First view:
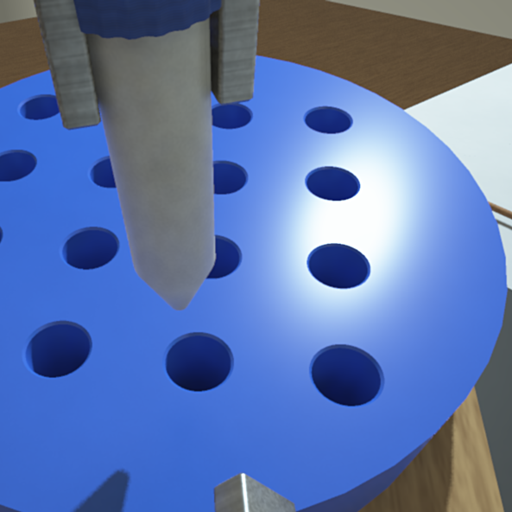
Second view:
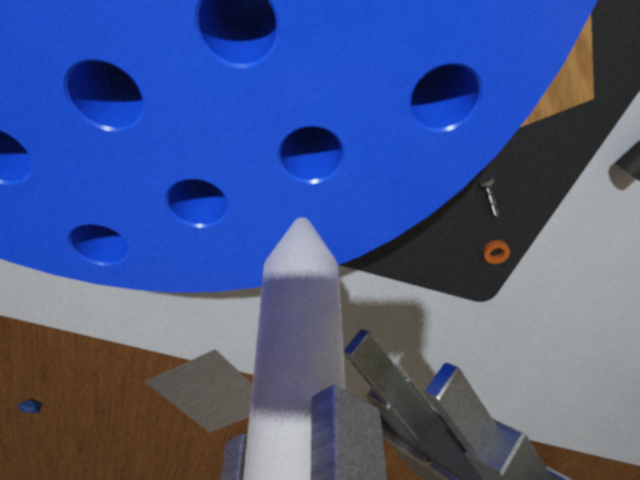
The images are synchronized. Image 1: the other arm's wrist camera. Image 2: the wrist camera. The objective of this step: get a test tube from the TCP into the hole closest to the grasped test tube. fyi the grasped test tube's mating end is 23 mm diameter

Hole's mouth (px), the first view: (198, 361)
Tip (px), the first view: (179, 303)
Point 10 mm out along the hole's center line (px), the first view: (197, 345)
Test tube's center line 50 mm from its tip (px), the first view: (163, 169)
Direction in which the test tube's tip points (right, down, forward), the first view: [0.07, 0.58, 0.81]
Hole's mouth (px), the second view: (311, 156)
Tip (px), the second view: (302, 223)
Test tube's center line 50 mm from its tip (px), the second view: (299, 356)
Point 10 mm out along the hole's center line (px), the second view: (312, 170)
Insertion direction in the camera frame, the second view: [-0.04, -0.69, 0.72]
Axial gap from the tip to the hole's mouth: 35.1 mm
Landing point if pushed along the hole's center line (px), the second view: (300, 164)
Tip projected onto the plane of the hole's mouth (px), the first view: (182, 363)
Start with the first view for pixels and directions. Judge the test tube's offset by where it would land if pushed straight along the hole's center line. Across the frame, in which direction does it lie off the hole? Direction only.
left
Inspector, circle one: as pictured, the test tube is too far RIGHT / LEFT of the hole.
Left
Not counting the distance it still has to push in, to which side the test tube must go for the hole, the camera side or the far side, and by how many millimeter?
To the far side, 0.9 mm.
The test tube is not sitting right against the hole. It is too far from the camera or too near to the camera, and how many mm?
Too near to the camera, by 0.9 mm.
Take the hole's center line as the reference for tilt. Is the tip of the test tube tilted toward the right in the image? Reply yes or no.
yes
